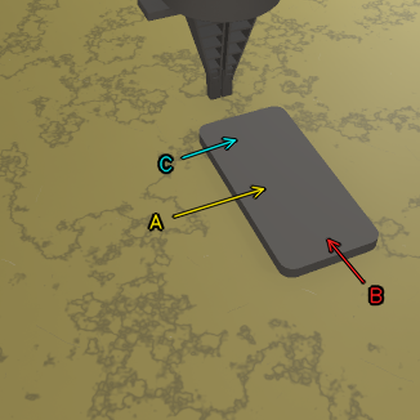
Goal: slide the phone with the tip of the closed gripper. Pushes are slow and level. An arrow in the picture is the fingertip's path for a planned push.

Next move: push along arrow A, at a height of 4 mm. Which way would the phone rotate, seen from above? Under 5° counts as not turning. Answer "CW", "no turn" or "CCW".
no turn

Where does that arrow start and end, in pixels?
From [174, 216] to [263, 189]
